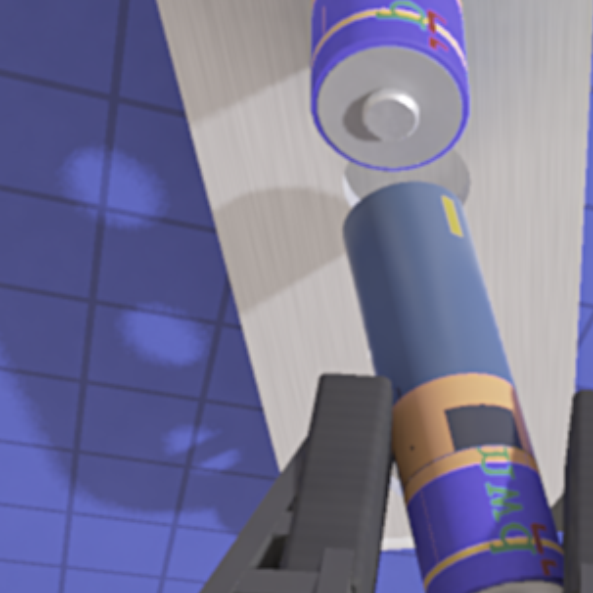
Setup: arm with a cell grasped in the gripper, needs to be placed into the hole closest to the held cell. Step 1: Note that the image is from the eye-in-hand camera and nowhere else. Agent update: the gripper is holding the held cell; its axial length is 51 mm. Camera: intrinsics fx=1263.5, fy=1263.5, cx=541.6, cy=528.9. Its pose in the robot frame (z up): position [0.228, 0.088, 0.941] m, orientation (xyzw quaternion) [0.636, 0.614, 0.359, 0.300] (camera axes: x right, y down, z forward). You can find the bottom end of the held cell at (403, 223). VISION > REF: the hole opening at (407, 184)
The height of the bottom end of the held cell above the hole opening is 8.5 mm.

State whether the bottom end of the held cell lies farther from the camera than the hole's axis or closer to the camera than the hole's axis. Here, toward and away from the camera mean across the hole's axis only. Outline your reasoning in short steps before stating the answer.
Tip at (403, 223), hole at (407, 184)
Gap along the axis ≈ 8.5 mm
Pushed straight in, it lands at (401, 174)
Its miss has a component of 10.3 px closer to the camera
Scale that way ≈ 6.68 px/mm
Offset = 10.3 / 6.68 = 1.5 mm
=> Closer

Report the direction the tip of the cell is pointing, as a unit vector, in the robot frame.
[-0.13, -0.16, -0.98]

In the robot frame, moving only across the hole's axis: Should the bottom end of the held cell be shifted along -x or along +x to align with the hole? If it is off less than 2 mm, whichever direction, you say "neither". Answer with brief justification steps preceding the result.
Move right ≈ 0.6 mm, along [0.04, 1.00, 0.00]
Move farther from the camera ≈ 1.5 mm, along [1.00, -0.04, 0.00]
x: 0.6 × 0.04 + 1.5 × 1.0 = 1.5 mm
=> neither

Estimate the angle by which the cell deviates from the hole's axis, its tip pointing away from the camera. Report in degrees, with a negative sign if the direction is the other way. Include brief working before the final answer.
If it were straight, the cell would be seen about 42° from end-on
It's seen about 49° from end-on
Its back end leans 49 - 42 = 7° farther from the camera, so its tip points closer to the camera
=> -7

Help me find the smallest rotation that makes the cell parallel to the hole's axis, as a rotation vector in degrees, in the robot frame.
[9, -7, 0]

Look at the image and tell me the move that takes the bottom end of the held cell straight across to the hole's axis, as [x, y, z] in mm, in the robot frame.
[1.6, 0.6, 0.0]

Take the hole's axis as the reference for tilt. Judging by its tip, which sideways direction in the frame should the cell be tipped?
Right

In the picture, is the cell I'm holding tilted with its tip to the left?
Yes
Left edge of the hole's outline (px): (343, 185)
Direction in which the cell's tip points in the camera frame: [-0.25, -0.87, 0.44]
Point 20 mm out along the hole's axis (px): (412, 305)
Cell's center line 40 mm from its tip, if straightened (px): (414, 506)
